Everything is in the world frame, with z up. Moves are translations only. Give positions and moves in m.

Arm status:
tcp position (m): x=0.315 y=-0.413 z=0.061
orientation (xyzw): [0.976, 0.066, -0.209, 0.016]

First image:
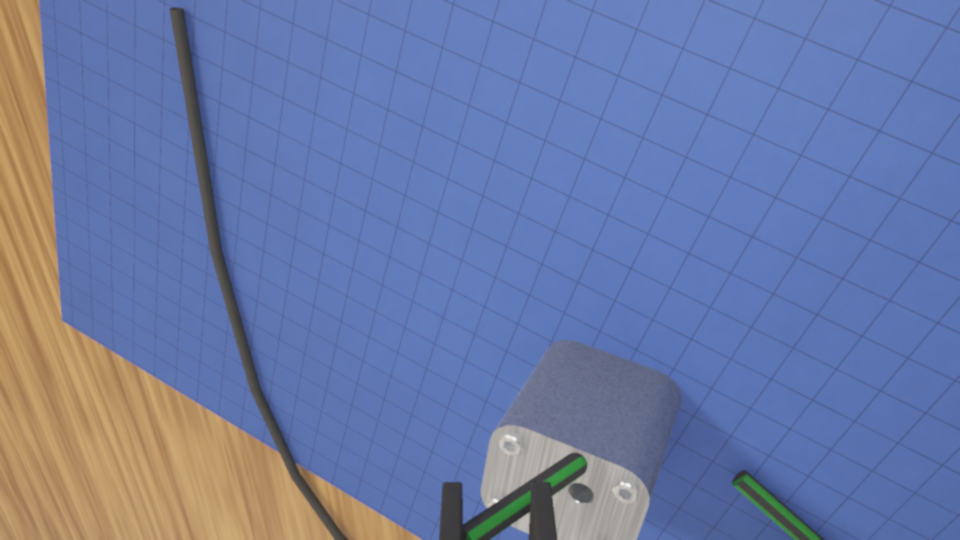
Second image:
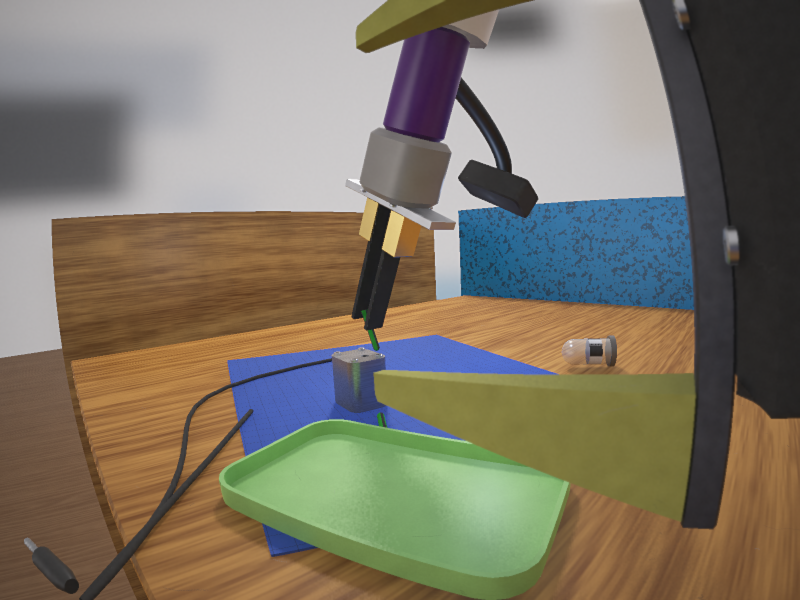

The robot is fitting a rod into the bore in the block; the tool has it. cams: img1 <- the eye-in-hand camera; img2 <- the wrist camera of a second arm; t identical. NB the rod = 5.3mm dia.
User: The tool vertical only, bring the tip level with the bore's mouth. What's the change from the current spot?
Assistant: x=0.000 y=0.000 z=-0.002
